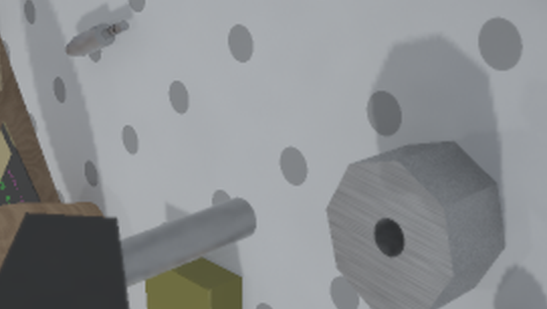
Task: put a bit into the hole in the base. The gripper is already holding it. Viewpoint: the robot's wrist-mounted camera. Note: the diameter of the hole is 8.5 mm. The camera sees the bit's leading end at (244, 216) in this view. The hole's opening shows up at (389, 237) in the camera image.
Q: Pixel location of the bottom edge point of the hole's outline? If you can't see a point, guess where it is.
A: (396, 256)
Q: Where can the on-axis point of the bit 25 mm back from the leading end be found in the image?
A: (140, 257)
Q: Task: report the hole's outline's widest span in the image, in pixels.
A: 41 px
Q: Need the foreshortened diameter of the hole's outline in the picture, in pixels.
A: 29 px
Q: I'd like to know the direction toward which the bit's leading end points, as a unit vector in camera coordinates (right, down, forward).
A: [0.82, -0.26, 0.51]
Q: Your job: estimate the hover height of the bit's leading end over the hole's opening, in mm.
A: 31.5 mm
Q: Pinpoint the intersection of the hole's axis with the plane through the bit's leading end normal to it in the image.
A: (279, 284)
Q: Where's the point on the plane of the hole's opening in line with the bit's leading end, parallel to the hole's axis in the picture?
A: (355, 177)
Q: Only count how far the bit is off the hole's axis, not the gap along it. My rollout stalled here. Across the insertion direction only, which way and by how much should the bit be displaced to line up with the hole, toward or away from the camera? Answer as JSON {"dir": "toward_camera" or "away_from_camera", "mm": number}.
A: {"dir": "toward_camera", "mm": 3.0}
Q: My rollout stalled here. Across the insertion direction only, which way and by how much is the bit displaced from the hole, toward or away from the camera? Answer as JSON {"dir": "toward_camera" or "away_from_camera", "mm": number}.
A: {"dir": "away_from_camera", "mm": 3.0}
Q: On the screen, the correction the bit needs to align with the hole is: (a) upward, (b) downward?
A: (b) downward
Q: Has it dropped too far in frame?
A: No
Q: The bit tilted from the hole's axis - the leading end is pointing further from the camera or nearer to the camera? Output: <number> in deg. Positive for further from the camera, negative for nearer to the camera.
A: 4.3
